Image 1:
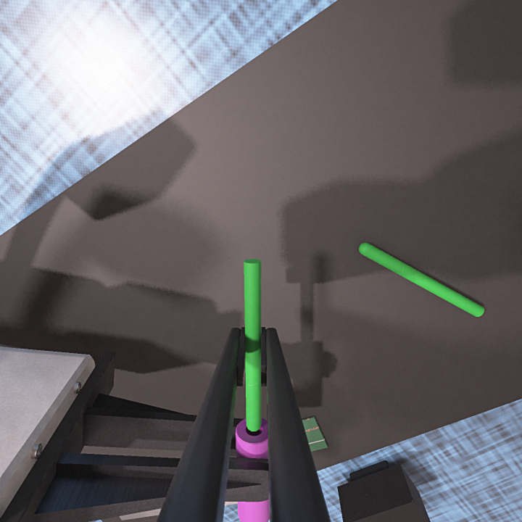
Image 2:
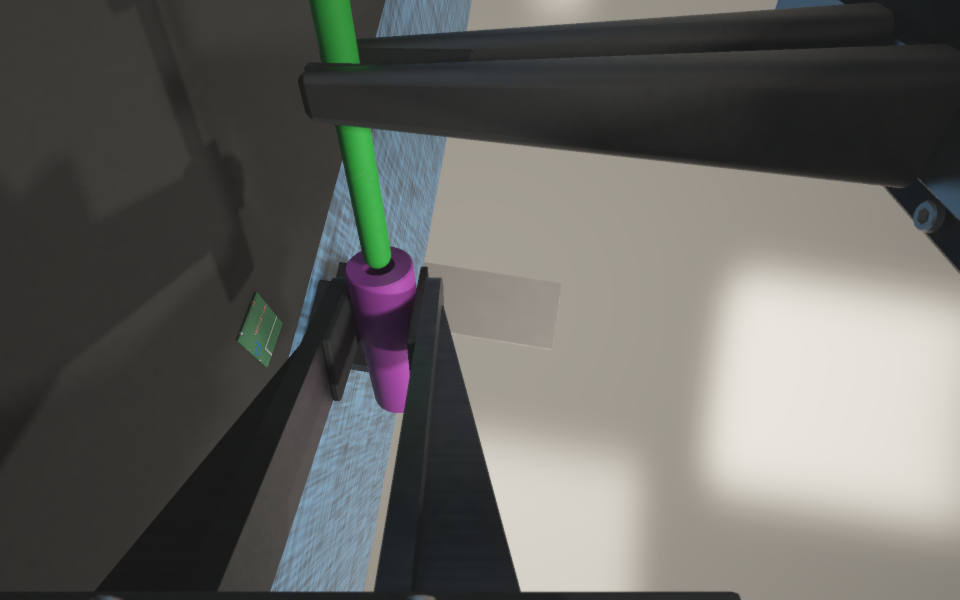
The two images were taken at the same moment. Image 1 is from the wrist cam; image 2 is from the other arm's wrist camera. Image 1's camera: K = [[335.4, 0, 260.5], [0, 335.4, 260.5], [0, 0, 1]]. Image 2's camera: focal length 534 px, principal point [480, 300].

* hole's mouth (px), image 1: [254, 429]
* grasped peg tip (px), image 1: [253, 429]
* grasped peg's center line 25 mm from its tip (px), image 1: [253, 379]
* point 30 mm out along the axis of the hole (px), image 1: [253, 369]
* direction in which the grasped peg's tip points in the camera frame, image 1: [0.00, 0.96, 0.28]
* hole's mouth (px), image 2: [378, 265]
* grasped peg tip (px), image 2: [378, 265]
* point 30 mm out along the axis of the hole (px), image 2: [356, 146]
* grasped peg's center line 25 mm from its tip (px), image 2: [360, 168]
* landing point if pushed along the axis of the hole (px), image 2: [378, 265]
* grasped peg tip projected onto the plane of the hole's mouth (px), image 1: [253, 429]
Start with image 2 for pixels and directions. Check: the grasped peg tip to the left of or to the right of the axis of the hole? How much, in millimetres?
0.0 mm
